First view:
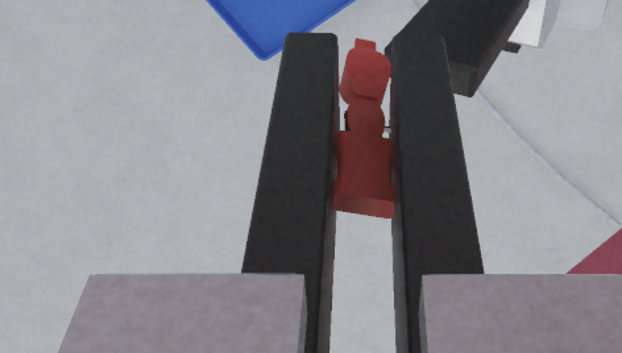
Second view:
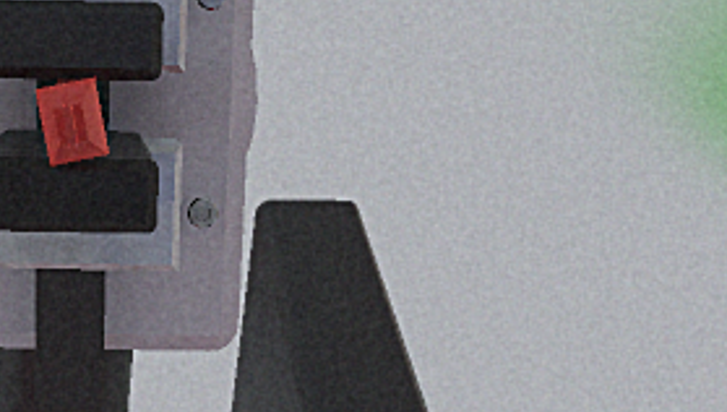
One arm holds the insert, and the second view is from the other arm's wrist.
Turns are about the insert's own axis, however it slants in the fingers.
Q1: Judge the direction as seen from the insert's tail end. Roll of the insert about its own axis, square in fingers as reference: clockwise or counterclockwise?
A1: Clockwise

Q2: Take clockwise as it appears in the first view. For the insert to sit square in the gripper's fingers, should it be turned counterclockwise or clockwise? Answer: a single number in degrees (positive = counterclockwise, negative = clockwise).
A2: 12.2

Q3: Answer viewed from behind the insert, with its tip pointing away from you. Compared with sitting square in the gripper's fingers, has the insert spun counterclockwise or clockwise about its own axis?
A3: Clockwise

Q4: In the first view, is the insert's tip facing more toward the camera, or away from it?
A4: Away
